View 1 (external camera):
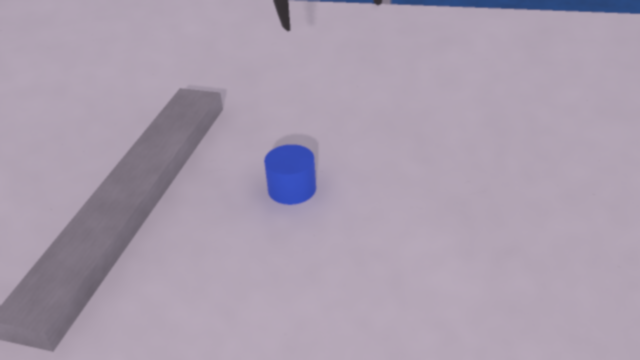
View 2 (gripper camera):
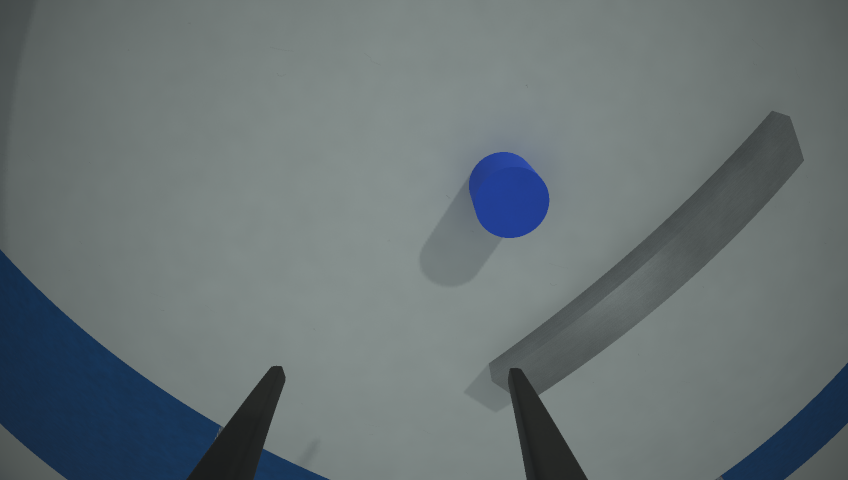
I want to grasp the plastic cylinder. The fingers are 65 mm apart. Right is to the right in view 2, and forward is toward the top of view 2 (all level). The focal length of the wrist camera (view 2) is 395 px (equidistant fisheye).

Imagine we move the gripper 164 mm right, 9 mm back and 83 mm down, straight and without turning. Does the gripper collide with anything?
No.
